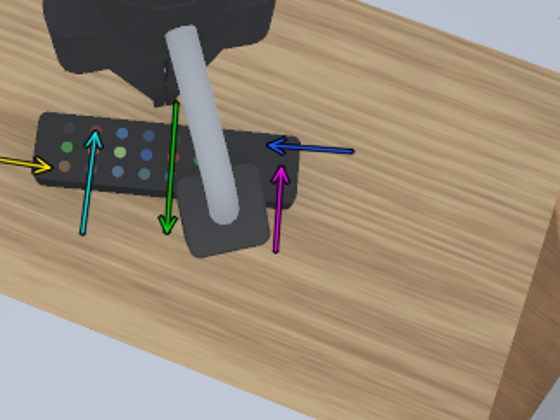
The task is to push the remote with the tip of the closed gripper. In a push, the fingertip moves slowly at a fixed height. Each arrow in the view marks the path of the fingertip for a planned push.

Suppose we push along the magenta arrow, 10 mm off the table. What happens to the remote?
It slides, and turns counterclockwise by about 15° (seen from above).
